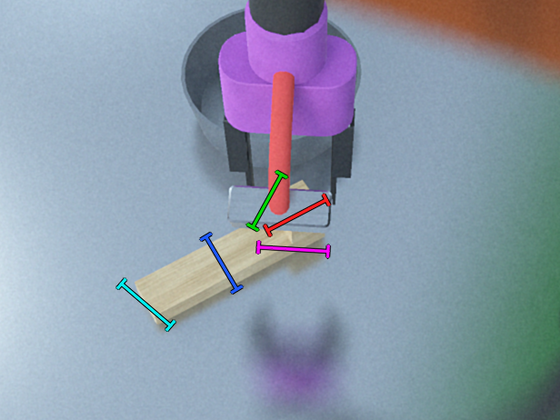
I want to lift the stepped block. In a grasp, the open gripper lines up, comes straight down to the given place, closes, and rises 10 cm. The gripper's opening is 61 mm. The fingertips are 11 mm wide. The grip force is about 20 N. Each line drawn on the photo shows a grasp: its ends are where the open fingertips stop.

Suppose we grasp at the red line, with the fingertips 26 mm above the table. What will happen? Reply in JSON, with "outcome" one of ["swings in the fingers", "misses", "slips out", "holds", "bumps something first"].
{"outcome": "holds"}
